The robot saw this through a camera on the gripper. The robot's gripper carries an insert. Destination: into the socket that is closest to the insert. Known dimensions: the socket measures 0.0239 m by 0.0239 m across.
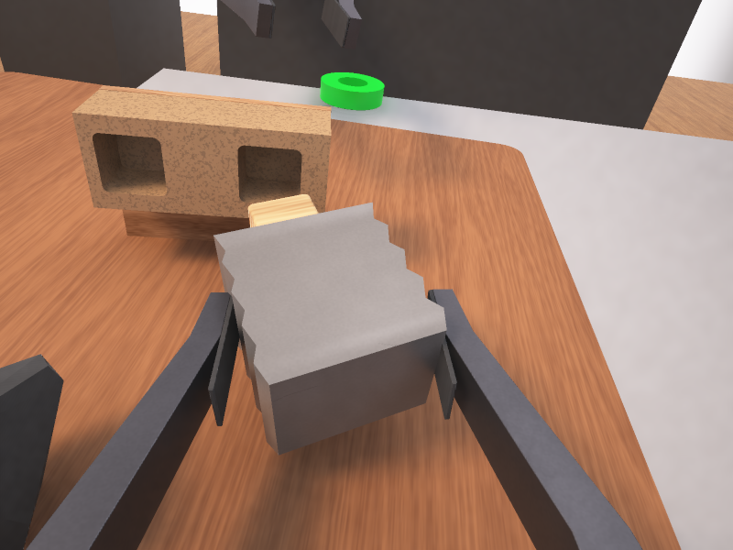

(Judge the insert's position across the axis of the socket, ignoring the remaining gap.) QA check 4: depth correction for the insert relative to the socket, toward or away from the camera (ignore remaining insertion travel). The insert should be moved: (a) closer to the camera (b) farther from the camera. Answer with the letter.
a

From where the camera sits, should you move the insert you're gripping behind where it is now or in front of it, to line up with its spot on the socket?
In front

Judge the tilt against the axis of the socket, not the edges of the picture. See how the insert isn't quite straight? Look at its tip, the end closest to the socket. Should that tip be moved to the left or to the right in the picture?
Right

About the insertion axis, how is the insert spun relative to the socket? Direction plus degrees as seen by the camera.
CCW 5.1°

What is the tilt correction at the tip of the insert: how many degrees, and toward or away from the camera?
4.6° away from the camera

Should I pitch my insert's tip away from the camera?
Yes.

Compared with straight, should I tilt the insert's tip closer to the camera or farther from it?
Farther from the camera.

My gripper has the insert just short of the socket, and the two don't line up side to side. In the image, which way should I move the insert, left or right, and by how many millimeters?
Left, 6.4 mm

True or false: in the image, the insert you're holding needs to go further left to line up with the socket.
True
